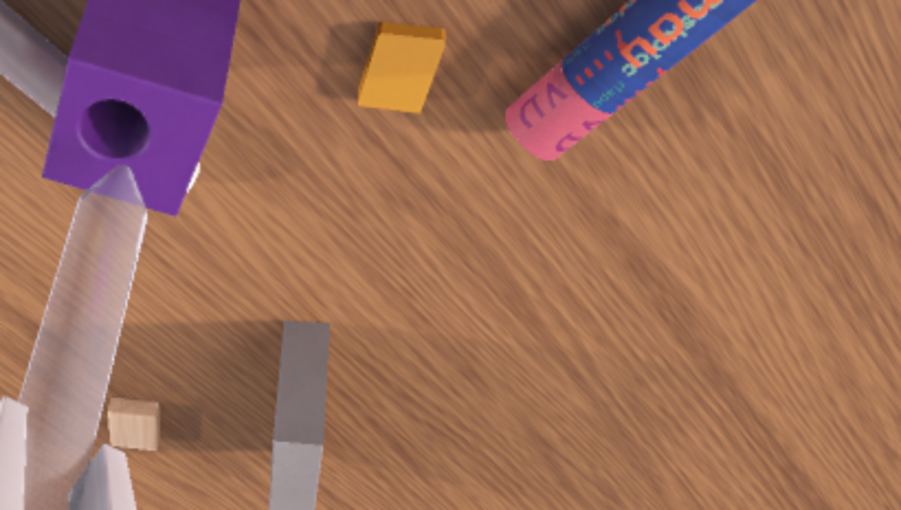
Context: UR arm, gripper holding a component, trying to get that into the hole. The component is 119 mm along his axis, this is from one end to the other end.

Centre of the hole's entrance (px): [113, 131]
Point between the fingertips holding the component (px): [48, 452]
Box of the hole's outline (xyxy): [79, 101, 148, 160]
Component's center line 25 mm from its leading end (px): [104, 240]
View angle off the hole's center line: 38°
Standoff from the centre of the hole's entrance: 12.1 mm
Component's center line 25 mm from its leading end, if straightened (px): [105, 240]
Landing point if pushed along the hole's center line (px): [130, 141]
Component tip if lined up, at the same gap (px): [105, 161]
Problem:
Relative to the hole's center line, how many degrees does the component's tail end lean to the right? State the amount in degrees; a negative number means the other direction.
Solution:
0
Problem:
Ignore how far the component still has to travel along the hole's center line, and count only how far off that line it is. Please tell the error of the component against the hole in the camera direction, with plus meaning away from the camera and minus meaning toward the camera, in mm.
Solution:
+1.6 mm
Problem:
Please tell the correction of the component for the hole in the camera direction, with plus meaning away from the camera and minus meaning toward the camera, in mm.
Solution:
-1.6 mm
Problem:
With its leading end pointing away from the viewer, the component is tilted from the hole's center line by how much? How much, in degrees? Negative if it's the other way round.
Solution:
-1
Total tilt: 1°
